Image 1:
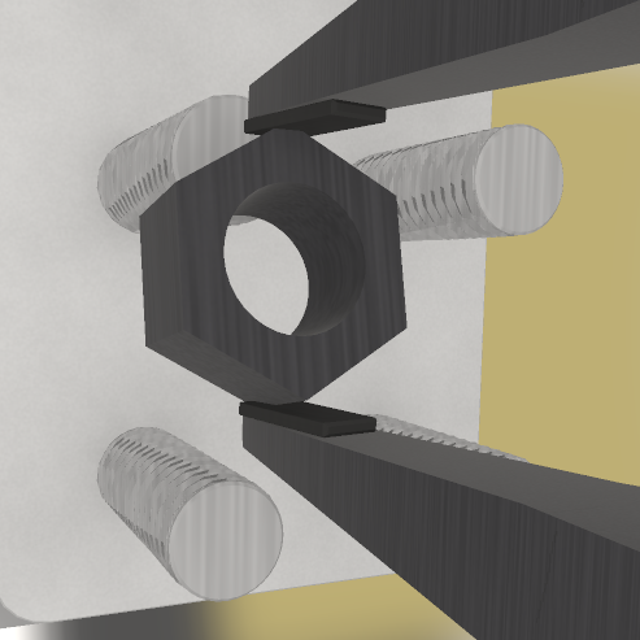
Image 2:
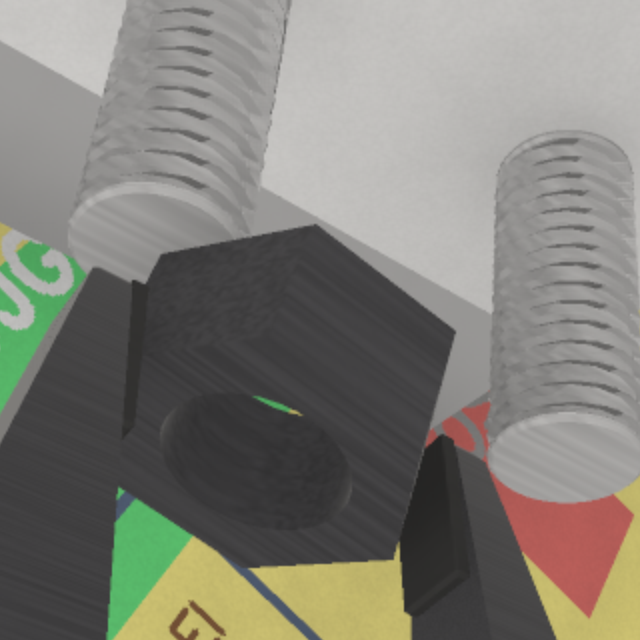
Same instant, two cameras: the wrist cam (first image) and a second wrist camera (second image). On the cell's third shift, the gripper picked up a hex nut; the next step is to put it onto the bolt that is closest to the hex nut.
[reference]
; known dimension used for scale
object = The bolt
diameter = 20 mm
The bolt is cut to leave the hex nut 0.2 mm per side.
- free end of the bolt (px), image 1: [234, 159]
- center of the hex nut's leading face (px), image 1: [246, 282]
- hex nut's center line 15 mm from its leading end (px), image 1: [290, 261]
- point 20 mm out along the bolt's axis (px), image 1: [290, 142]
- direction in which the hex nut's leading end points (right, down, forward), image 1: [-0.40, 0.12, 0.91]
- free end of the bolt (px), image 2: [156, 254]
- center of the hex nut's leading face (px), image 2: [298, 351]
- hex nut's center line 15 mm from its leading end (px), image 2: [260, 450]
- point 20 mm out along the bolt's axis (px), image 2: [123, 406]
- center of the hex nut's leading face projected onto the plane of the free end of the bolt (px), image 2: [302, 323]
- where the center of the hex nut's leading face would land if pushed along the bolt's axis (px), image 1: [237, 282]
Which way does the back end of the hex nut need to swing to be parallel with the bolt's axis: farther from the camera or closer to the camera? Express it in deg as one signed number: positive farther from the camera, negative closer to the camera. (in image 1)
-3
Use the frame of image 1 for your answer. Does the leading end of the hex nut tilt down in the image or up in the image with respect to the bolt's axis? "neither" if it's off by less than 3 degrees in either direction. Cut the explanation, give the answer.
down
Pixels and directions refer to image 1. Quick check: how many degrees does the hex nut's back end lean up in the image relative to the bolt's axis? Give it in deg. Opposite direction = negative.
12
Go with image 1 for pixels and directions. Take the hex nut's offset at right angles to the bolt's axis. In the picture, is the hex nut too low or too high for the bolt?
It's too low in the picture.
